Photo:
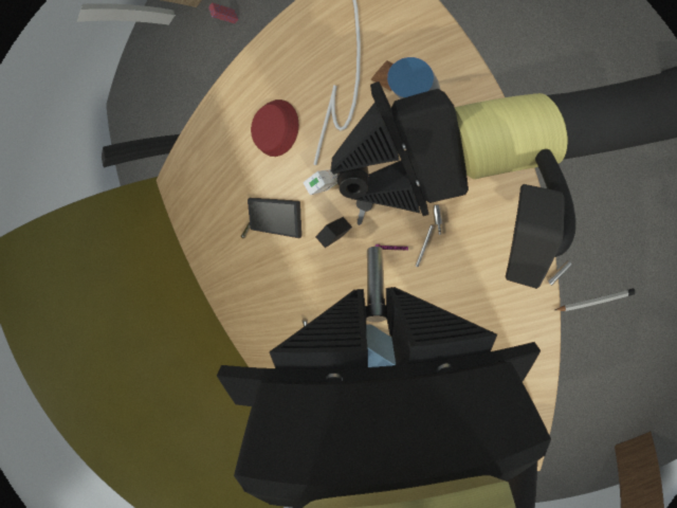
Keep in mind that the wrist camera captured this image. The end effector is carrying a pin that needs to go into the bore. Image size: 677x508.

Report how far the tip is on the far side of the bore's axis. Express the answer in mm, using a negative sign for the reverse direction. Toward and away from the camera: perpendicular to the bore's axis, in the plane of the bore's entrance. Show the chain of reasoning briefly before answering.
Tip at [374, 250], bore at [353, 189]
Gap along the axis ≈ 57.2 mm
Pushed straight in, it lands at [367, 180]
Its miss has a component of 7.9 px toward the camera
Scale that way ≈ 1.06 px/mm
Offset = 7.9 / 1.06 = 7.5 mm
Answer: -7.5
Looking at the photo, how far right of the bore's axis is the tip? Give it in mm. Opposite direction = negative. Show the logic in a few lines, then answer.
Tip at [374, 250], bore at [353, 189]
Gap along the axis ≈ 57.2 mm
Pushed straight in, it lands at [367, 180]
Its miss has a component of 14.7 px right
Scale that way ≈ 1.45 px/mm
Offset = 14.7 / 1.45 = 10.1 mm
Answer: 10.1
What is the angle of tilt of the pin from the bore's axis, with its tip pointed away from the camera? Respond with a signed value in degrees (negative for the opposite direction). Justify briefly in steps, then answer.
If it were straight, the pin would be seen about 58° from end-on
It's seen about 57° from end-on
Its rear end leans 58 - 57 = 1° toward the camera, so its tip points away from the camera
Answer: 1
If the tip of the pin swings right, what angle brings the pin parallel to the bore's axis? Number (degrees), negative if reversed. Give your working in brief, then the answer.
Tip at [374, 250]
30 mm back along its center line: [375, 303]
If it were straight, that would be at [379, 303]
The difference has a component of 3.1 px left
At about 2.07 px/mm, that's 3.1 / 2.07 = 1.5 mm
Its rear end leans asin(1.5 / 30) = 3° that way, so its tip points right
Answer: -3
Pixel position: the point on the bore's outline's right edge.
[359, 188]
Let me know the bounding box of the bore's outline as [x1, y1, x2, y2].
[347, 184, 359, 193]
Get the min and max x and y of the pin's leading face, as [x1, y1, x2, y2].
[366, 246, 382, 255]
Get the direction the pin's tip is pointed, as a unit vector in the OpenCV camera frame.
[0.03, -0.87, 0.49]
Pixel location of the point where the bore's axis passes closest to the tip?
[356, 259]
